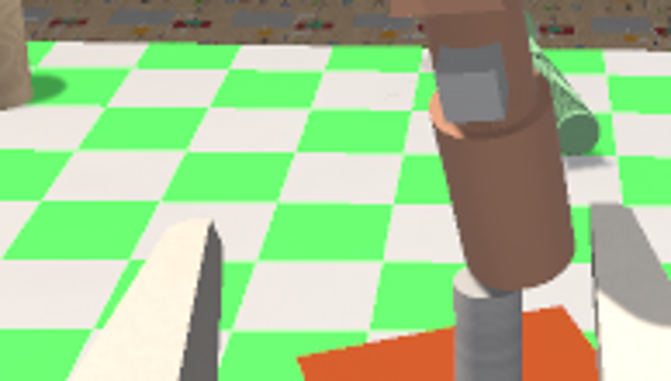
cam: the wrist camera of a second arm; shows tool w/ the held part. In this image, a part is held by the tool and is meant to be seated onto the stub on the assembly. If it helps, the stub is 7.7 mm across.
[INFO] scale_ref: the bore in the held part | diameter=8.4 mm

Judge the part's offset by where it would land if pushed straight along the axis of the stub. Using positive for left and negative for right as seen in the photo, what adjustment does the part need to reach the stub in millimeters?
+3.6 mm
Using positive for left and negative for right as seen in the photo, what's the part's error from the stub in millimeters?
-3.6 mm
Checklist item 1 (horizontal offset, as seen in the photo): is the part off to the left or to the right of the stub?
Right
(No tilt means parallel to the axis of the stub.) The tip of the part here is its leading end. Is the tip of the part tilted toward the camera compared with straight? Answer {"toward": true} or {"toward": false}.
{"toward": false}
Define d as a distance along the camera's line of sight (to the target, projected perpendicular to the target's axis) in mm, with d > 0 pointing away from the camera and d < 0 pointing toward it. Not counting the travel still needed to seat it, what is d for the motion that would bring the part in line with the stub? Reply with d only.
-3.1
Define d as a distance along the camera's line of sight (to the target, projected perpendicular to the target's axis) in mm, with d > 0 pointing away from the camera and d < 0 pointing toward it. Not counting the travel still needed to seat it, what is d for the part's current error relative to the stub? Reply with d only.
3.1
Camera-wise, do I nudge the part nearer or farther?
nearer
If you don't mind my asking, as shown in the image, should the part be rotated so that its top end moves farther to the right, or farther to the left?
Its top end should move 8.6° farther to the right.
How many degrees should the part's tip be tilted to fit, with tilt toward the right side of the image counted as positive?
-8.6°
